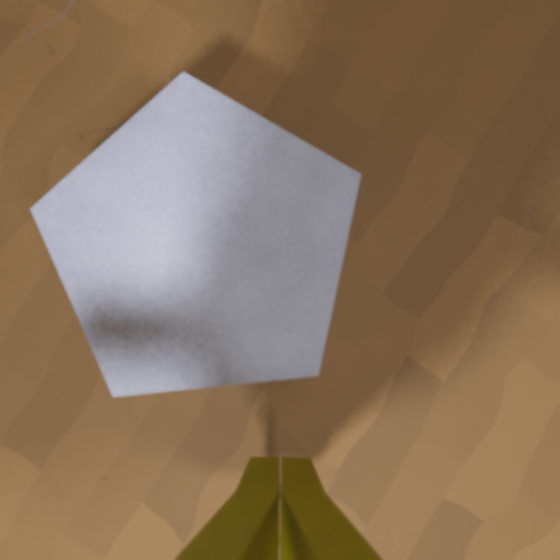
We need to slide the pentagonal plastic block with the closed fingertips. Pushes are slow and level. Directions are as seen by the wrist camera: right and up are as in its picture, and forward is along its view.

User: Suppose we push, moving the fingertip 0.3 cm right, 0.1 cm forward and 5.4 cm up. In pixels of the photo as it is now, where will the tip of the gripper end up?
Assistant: [293, 262]

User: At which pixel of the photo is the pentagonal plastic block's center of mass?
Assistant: [211, 250]

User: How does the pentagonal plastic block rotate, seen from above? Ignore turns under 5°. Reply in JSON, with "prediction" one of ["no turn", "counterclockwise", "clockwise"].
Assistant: {"prediction": "counterclockwise"}
